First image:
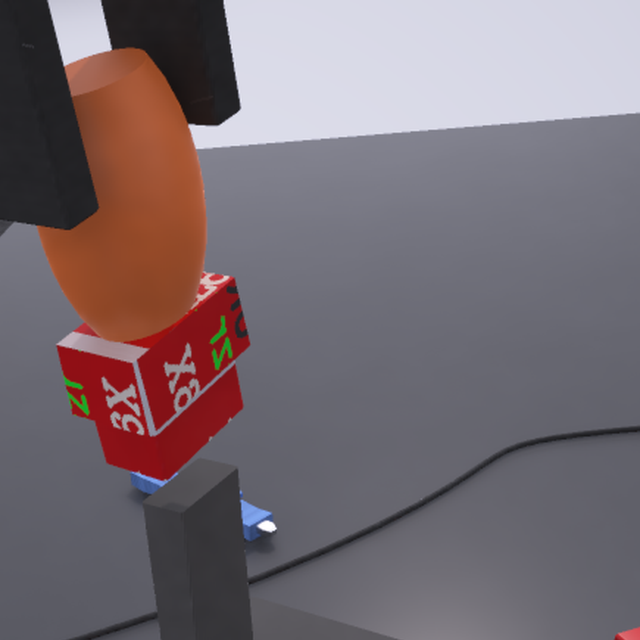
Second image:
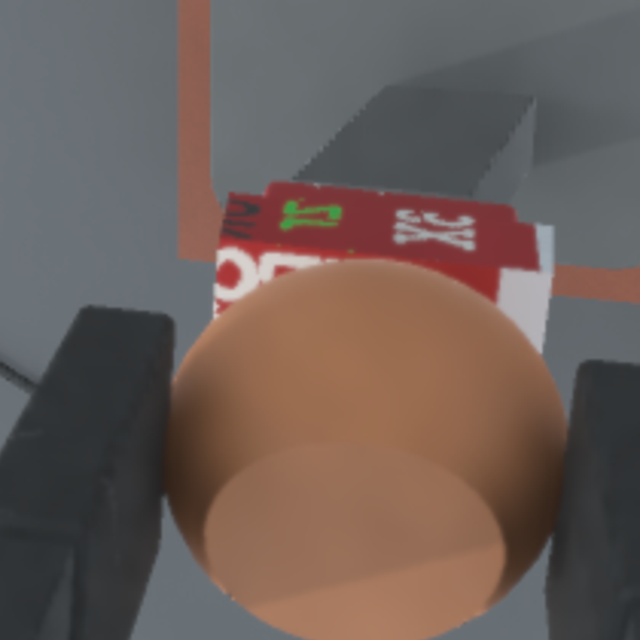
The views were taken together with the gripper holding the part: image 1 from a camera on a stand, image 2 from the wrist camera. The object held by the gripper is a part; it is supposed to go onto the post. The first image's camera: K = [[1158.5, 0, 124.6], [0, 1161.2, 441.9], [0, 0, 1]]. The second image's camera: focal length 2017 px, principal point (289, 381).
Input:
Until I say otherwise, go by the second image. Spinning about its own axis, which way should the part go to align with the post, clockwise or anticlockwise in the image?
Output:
It should go anticlockwise.
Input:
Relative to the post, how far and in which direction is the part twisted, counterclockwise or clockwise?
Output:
It's twisted 4° clockwise.
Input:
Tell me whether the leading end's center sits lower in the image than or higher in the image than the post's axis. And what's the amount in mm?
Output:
Higher, 0.4 mm
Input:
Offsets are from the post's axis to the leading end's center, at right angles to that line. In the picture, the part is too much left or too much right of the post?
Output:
Too much right
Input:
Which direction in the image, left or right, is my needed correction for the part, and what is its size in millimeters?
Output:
Left, 3.5 mm
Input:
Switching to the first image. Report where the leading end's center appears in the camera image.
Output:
(175, 434)
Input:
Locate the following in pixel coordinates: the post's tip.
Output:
(190, 484)
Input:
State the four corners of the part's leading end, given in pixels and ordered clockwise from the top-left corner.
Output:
(104, 463), (184, 391), (246, 406), (166, 483)
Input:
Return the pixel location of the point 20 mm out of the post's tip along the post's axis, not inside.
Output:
(180, 391)
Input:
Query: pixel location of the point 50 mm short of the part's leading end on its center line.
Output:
(118, 192)
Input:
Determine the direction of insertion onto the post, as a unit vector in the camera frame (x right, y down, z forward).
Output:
[0.12, 0.89, 0.44]
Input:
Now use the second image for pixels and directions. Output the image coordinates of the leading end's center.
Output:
(384, 262)
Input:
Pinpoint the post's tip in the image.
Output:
(376, 230)
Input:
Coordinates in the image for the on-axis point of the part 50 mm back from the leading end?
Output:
(365, 440)
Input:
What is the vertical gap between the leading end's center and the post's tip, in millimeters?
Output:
12.6 mm
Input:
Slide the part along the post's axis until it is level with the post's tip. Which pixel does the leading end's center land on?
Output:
(408, 229)
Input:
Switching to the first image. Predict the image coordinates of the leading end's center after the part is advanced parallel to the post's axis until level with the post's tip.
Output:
(182, 492)
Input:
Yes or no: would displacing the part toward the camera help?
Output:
No
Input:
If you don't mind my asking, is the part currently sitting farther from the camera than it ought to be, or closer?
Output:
closer
